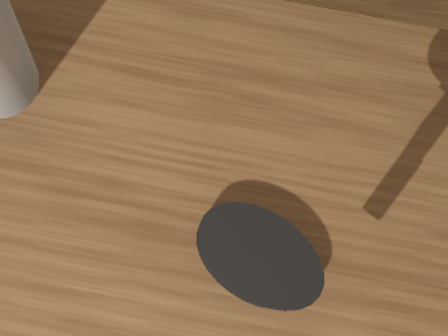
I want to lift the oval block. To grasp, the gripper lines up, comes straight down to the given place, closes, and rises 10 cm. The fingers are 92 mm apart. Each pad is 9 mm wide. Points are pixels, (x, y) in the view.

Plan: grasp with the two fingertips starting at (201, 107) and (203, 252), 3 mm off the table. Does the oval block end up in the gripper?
No
